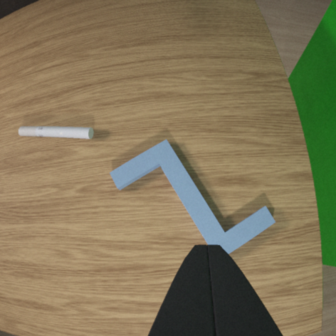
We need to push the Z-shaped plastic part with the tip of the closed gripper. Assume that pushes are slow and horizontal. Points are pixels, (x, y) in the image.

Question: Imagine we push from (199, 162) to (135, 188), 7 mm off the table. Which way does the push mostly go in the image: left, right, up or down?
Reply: left

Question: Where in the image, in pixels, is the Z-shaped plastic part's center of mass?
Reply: (191, 198)

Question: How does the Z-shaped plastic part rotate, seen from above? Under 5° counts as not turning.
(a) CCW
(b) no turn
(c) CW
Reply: a
